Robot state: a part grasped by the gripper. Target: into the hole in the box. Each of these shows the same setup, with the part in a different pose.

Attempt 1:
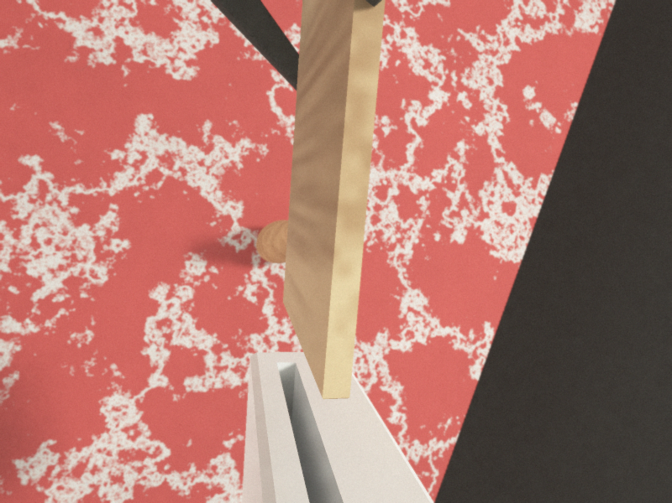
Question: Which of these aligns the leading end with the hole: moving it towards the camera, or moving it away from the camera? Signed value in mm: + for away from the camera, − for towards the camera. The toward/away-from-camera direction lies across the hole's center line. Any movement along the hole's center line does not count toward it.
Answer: 0.0
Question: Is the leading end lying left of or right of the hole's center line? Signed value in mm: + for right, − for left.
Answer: 0.0
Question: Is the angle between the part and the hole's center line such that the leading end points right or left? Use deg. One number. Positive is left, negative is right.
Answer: 0.0
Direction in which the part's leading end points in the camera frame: [-0.08, 0.99, 0.13]
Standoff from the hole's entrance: 14.5 mm

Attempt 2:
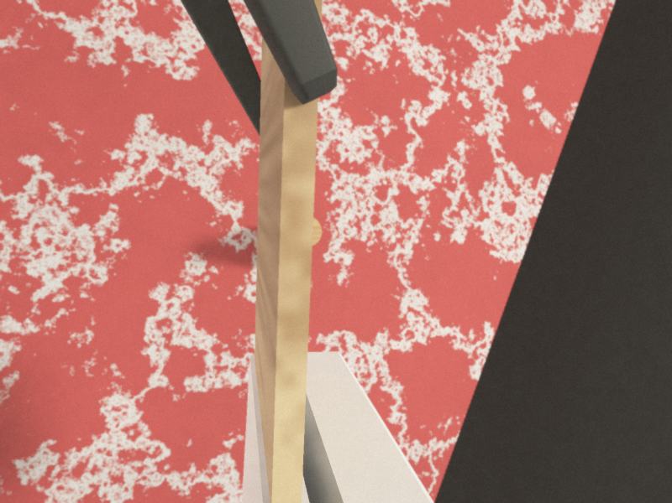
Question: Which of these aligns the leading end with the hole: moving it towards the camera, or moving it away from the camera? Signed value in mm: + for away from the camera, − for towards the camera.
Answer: 4.2
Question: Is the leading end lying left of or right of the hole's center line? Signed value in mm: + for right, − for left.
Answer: -5.3
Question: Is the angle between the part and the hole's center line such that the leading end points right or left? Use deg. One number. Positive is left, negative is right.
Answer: -1.8
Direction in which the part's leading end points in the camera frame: [-0.05, 0.99, 0.14]
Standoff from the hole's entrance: 2.2 mm

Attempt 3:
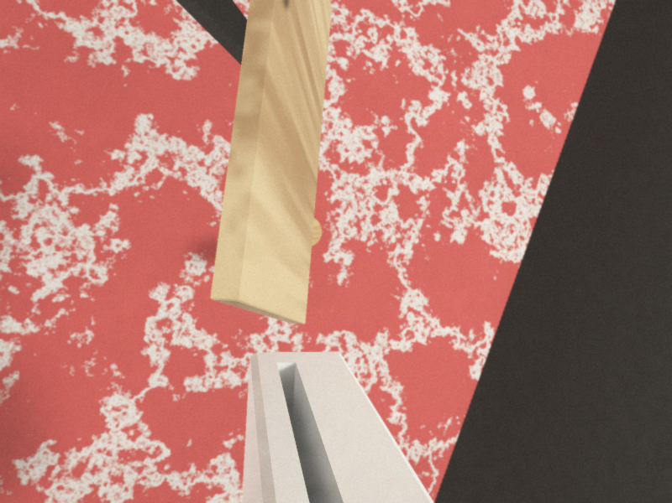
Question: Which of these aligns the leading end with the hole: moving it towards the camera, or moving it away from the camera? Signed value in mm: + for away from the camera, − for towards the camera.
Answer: 1.0
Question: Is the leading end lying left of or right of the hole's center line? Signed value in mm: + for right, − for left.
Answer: -6.3
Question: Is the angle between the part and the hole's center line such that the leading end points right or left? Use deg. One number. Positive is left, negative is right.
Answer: 1.3
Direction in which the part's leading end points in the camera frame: [-0.07, 0.97, -0.22]
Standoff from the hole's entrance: 18.4 mm

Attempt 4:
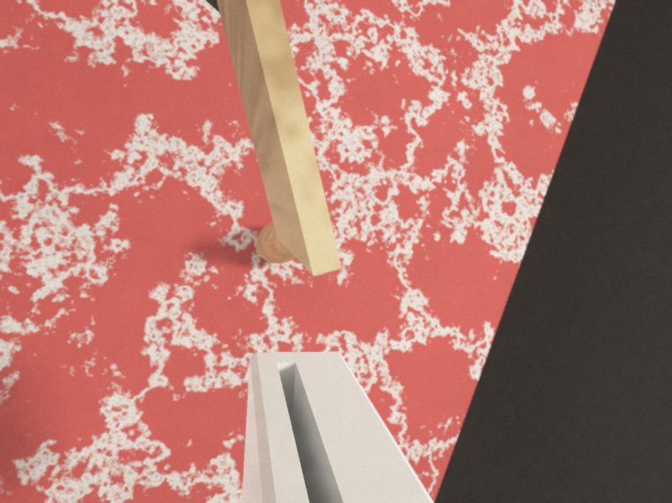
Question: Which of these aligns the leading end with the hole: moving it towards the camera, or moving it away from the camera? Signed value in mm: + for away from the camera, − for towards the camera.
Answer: 0.5
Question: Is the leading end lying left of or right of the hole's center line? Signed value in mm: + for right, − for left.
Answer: -2.2
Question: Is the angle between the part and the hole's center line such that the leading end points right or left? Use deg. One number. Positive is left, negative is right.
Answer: -17.5
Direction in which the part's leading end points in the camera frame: [0.22, 0.96, 0.18]
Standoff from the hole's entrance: 30.1 mm

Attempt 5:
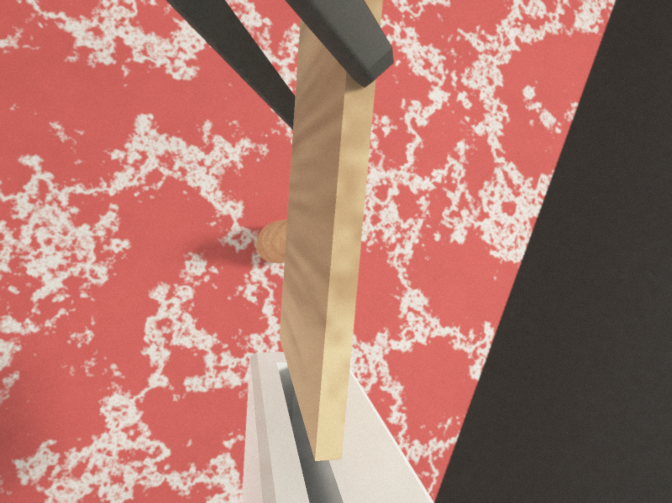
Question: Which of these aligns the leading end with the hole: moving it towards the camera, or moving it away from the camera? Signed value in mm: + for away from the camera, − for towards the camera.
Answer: -0.3
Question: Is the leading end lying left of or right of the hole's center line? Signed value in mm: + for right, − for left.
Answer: -0.3
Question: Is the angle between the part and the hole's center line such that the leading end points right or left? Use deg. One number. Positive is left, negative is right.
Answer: 0.1
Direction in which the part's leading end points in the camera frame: [-0.08, 0.99, 0.13]
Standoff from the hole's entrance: 6.0 mm

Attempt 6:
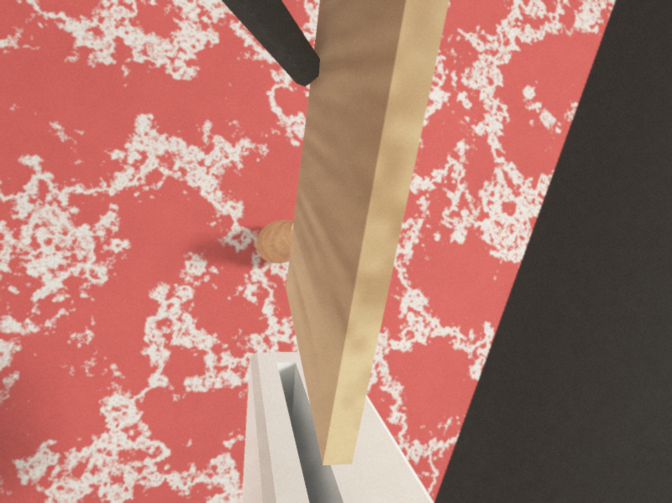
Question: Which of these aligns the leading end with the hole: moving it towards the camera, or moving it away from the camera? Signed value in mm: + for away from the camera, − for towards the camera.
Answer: 5.1
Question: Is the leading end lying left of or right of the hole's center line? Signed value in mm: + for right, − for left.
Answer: 0.6
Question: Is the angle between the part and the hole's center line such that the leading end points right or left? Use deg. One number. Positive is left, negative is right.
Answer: 3.4
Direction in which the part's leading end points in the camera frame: [-0.15, 0.93, 0.35]
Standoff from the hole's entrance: 13.8 mm

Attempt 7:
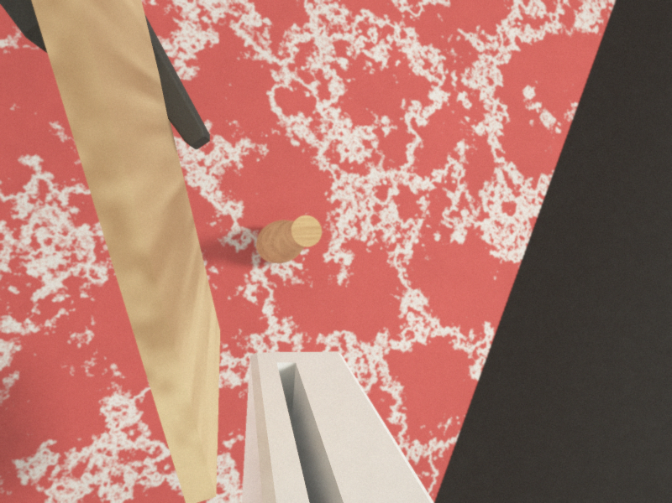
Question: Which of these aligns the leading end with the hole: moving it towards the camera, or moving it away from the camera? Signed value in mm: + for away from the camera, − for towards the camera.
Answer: 1.0
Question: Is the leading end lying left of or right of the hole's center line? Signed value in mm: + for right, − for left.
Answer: -16.3
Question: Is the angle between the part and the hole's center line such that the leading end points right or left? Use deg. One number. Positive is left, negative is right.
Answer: -13.4
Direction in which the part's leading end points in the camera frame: [0.13, 0.94, 0.30]
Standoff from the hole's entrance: 4.3 mm
